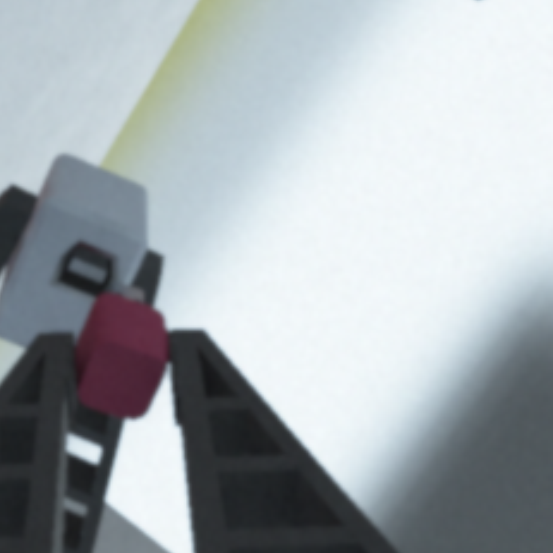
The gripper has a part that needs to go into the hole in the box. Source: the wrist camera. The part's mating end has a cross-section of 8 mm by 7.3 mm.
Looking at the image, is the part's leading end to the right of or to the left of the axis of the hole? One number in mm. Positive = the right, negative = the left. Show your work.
Tip at [120, 302], hole at [87, 272]
Gap along the axis ≈ 2.2 mm
Pushed straight in, it lands at [120, 297]
Its miss has a component of 35.4 px to the right
Scale that way ≈ 5.66 px/mm
Offset = 35.4 / 5.66 = 6.3 mm
=> +6.3

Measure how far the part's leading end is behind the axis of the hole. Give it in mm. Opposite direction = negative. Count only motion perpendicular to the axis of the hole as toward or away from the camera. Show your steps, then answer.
Tip at [120, 302], hole at [87, 272]
Gap along the axis ≈ 2.2 mm
Pushed straight in, it lands at [120, 297]
Its miss has a component of 22.3 px away from the viewer
Scale that way ≈ 5.21 px/mm
Offset = 22.3 / 5.21 = 4.3 mm
=> +4.3

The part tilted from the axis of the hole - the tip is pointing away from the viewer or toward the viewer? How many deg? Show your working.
If it were straight, the part would be seen about 24° from end-on
It's seen about 25° from end-on
Its rear end leans 25 - 24 = 1° away from the viewer, so its tip points toward the viewer
=> toward, 1 degree

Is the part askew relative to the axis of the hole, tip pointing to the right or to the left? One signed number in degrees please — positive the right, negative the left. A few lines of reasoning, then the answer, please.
Tip at [120, 302]
20 mm back along its center line: [121, 354]
If it were straight, that would be at [117, 353]
The difference has a component of 4.1 px to the right
At about 6.24 px/mm, that's 4.1 / 6.24 = 0.7 mm
Its rear end leans asin(0.7 / 20) = 2° that way, so its tip points to the left
=> -2

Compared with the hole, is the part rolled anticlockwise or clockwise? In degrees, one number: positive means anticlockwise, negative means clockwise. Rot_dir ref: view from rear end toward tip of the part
+2
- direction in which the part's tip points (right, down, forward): [-0.03, -0.37, 0.93]
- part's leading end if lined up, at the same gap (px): [87, 276]
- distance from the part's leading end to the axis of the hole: 7.6 mm
